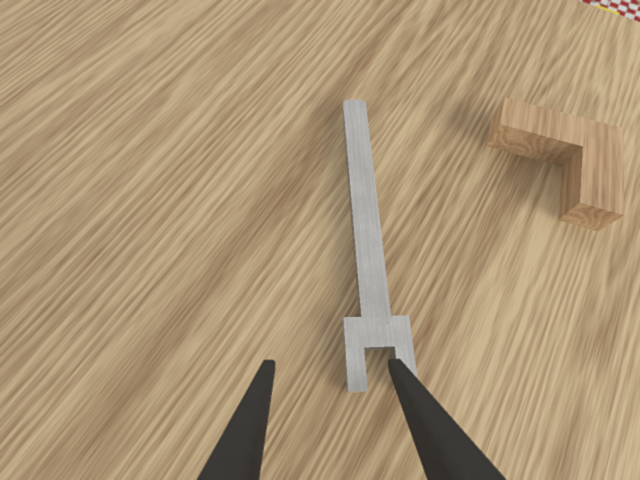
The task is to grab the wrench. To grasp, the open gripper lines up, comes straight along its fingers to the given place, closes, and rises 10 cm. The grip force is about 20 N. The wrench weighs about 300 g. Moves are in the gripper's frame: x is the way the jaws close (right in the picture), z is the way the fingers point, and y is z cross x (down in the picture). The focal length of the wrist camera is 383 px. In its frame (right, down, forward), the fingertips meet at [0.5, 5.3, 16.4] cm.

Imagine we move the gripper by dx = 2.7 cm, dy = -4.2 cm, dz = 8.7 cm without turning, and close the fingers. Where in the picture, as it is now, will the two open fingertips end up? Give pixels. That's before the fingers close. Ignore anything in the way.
[328, 235] and [404, 234]

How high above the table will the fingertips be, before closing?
0.6 cm

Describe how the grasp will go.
It's held firmly, and lifts cleanly.
